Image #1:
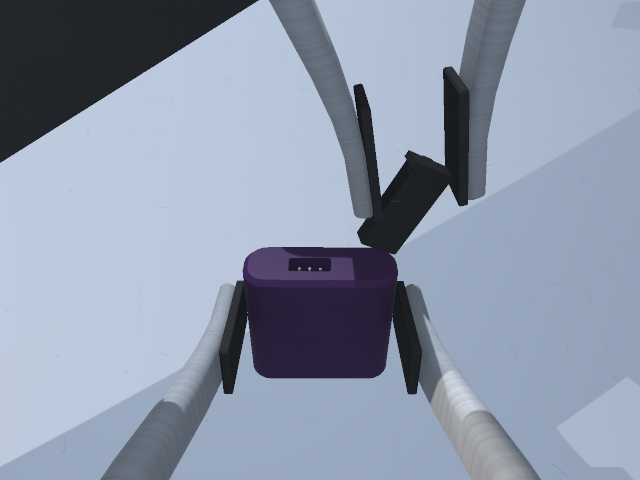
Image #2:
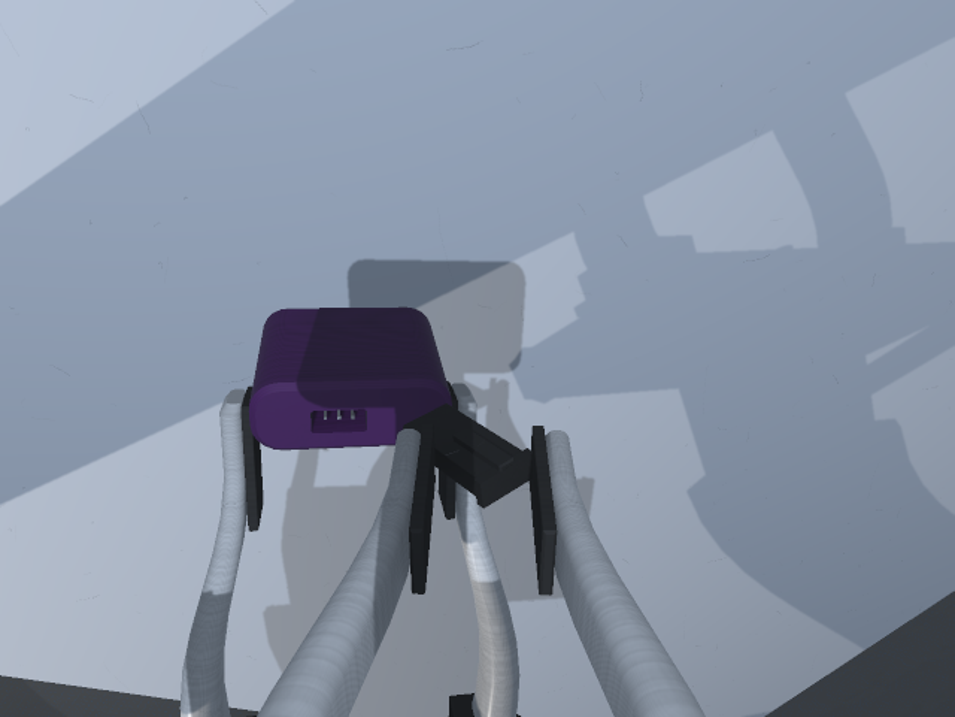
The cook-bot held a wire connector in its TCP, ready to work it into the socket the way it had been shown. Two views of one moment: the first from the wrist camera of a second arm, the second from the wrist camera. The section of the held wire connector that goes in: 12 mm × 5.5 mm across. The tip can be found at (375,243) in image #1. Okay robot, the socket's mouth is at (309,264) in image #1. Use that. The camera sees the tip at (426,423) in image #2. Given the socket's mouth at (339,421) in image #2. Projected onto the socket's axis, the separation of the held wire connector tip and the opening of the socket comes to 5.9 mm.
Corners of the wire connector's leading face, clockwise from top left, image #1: (355,232), (390,243), (395,255), (360,244)
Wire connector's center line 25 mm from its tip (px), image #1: (426,173)
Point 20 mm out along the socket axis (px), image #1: (309,207)
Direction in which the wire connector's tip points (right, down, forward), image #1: [-0.47, 0.73, 0.49]
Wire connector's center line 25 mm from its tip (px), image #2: (499,473)
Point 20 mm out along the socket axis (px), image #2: (340,473)
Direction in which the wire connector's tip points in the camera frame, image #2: [-0.62, -0.32, 0.72]
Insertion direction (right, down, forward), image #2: [-0.17, -0.45, 0.88]
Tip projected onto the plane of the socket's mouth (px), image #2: (423,410)
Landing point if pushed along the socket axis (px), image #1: (374,259)

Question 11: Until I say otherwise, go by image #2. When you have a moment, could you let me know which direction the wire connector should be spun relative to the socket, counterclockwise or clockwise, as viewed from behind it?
Clockwise

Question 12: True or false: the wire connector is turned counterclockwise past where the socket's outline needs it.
True

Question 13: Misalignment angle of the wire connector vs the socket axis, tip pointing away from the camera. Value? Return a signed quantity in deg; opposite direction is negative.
+1

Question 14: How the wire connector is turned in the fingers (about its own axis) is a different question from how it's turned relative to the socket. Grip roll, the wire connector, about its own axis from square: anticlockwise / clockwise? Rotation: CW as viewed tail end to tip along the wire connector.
Anticlockwise

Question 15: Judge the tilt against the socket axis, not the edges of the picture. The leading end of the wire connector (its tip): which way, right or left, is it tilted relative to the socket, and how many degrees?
Left, 28°

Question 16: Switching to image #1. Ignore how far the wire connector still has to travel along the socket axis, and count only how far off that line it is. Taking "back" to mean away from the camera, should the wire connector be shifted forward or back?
forward

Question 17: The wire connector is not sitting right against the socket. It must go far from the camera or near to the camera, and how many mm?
Near to the camera, by 3.4 mm.
